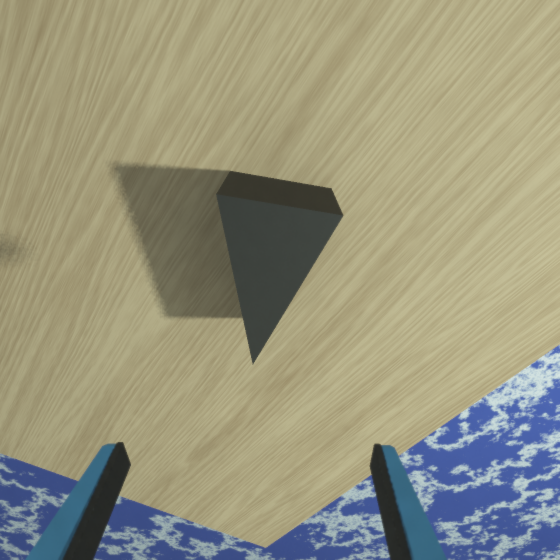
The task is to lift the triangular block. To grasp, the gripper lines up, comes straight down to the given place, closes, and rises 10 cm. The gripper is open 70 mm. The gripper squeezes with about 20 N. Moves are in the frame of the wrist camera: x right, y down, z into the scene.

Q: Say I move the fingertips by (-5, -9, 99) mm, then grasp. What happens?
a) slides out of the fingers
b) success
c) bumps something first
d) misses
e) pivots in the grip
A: b
